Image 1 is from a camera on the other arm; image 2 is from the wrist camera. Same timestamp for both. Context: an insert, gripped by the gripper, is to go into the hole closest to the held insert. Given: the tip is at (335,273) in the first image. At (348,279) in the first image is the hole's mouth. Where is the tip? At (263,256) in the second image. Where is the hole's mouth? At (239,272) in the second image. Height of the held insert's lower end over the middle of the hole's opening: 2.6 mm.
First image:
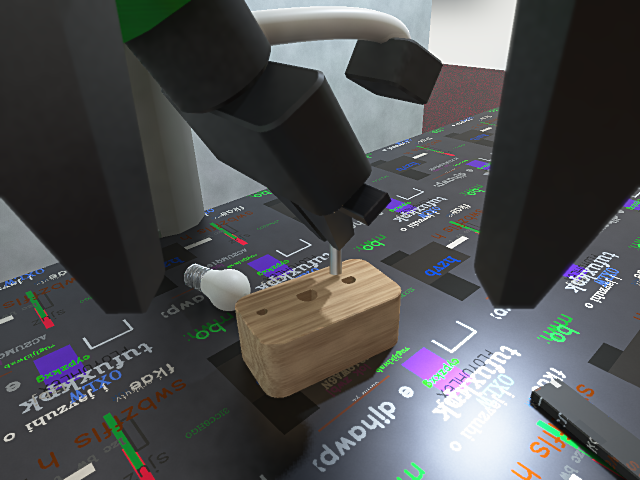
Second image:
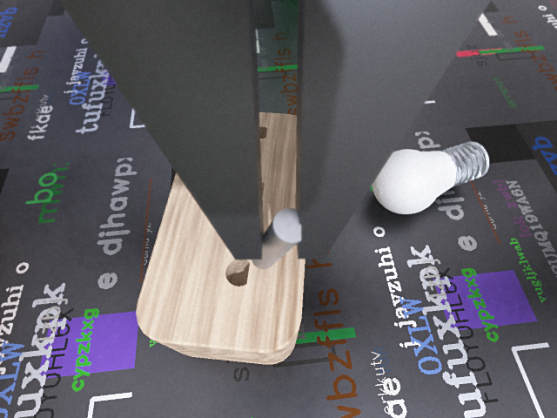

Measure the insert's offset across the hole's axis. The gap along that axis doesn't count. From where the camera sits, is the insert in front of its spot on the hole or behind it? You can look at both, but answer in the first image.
behind
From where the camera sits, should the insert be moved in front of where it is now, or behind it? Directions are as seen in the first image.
in front
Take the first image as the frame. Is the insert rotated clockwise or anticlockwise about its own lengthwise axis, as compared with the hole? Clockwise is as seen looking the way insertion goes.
anticlockwise
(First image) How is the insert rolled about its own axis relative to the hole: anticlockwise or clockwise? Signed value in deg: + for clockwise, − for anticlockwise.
-6
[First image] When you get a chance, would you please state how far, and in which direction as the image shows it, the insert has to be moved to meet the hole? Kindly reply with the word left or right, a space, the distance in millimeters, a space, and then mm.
right 8 mm
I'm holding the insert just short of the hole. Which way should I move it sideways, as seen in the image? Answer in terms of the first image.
Right.
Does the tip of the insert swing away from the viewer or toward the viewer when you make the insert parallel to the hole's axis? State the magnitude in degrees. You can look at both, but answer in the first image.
16° away
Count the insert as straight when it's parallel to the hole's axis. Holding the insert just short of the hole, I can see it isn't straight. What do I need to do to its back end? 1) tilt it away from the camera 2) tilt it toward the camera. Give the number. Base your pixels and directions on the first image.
2
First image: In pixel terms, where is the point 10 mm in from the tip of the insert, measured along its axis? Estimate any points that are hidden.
(335,256)
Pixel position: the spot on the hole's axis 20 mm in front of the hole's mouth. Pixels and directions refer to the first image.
(348,250)
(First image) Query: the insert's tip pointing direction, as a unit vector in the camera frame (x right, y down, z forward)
[0.02, 0.97, 0.23]
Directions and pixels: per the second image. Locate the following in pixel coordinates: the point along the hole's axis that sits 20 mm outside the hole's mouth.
(231,246)
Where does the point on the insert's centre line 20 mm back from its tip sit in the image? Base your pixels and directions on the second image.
(276,241)
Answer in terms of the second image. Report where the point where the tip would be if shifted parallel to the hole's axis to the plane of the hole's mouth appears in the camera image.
(263,260)
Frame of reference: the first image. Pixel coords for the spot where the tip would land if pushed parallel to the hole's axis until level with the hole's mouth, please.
(335,276)
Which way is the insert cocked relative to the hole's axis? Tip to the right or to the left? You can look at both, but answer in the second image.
left
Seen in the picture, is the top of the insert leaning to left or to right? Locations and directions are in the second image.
right
